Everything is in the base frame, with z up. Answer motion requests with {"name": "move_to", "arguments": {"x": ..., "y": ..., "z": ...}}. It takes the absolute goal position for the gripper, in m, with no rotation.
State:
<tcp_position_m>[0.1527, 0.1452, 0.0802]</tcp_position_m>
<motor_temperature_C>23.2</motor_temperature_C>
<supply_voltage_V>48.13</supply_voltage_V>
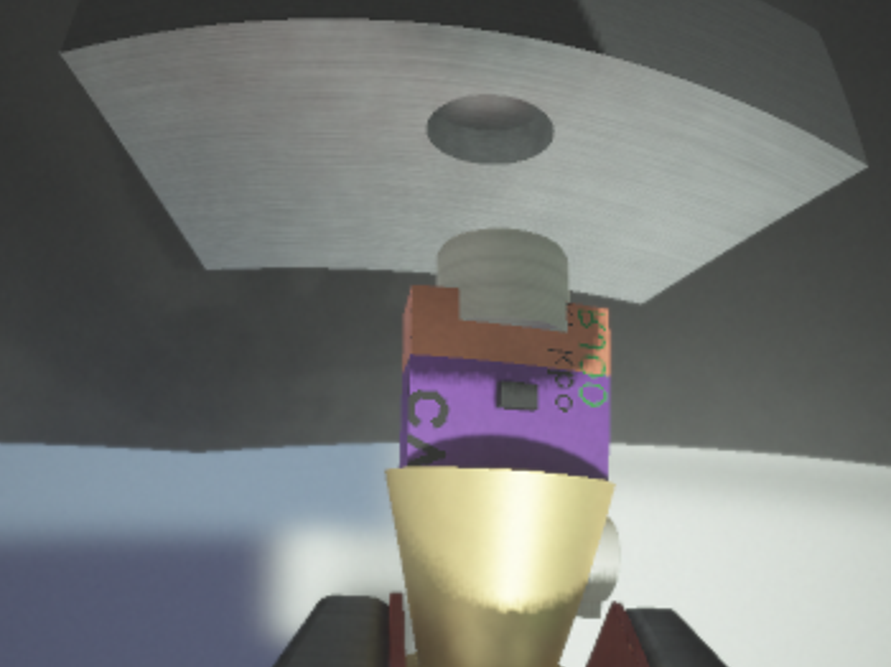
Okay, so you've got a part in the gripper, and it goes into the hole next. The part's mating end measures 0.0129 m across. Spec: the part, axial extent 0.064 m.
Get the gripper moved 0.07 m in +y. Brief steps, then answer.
Now at [0.1527, 0.1452, 0.0802]
Move by [0.0000, 0.0700, 0.0000]
x: 0.1527 + 0.0000 = 0.1527
y: 0.1452 + 0.0700 = 0.2152
z: 0.0802 + 0.0000 = 0.0802
Answer: {"name": "move_to", "arguments": {"x": 0.1527, "y": 0.2152, "z": 0.0802}}
